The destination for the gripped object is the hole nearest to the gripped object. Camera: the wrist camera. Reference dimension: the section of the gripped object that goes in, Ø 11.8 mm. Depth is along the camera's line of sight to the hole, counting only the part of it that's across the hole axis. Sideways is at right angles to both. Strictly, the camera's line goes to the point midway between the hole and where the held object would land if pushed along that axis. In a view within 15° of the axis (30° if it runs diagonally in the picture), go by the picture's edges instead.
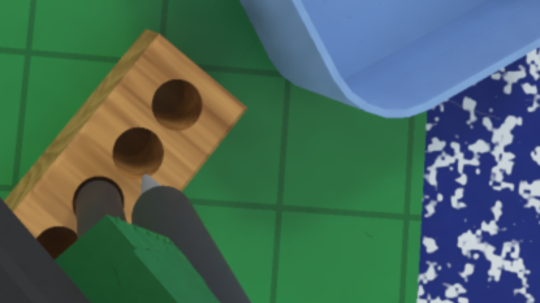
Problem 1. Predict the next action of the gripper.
It's lined up and straight, so guide it straight in.
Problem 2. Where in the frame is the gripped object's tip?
[145, 178]
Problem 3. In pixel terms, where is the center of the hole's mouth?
[138, 153]
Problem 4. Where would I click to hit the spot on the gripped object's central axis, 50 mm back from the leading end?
[172, 240]
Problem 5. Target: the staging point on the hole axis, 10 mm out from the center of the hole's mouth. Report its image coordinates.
[141, 160]
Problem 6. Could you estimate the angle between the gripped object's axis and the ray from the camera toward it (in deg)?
16.6°
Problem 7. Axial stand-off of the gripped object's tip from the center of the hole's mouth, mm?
Hard to tell from nearly end-on: roughly 18 to 42 mm. A look from the side would help.
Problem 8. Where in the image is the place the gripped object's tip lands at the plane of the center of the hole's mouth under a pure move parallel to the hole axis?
[135, 155]
